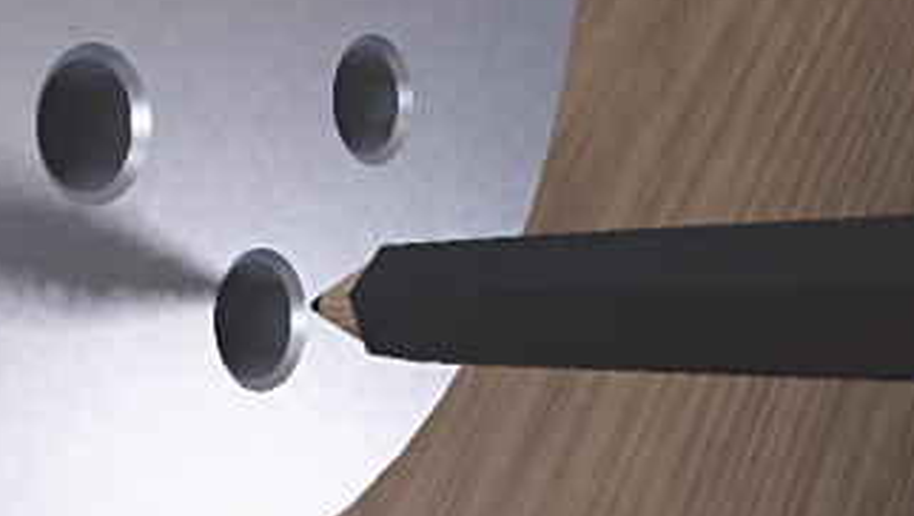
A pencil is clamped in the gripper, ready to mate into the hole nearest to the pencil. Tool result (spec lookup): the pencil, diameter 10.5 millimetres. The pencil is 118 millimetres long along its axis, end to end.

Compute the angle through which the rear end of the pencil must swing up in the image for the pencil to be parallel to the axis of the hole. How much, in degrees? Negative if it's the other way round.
0

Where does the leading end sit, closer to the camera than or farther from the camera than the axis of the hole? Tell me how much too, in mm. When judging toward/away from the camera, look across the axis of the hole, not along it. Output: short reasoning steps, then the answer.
Leading end at (314, 305), hole at (262, 320)
Gap along the axis ≈ 5.1 mm
Pushed straight in, it lands at (274, 305)
Its miss has a component of 12.7 px farther from the camera
Scale that way ≈ 7.09 px/mm
Offset = 12.7 / 7.09 = 1.8 mm
=> Farther, 1.8 mm

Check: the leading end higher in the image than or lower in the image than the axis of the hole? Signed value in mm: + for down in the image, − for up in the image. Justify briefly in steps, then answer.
Leading end at (314, 305), hole at (262, 320)
Gap along the axis ≈ 5.1 mm
Pushed straight in, it lands at (274, 305)
Its miss has a component of 15.4 px up in the image
Scale that way ≈ 10.96 px/mm
Offset = 15.4 / 10.96 = 1.4 mm
=> -1.4

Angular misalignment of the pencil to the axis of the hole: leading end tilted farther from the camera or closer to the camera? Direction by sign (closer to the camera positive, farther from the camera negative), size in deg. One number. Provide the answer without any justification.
-20
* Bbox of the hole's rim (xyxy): [221, 259, 300, 380]
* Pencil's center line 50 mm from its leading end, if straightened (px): (804, 311)
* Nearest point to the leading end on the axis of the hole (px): (301, 321)
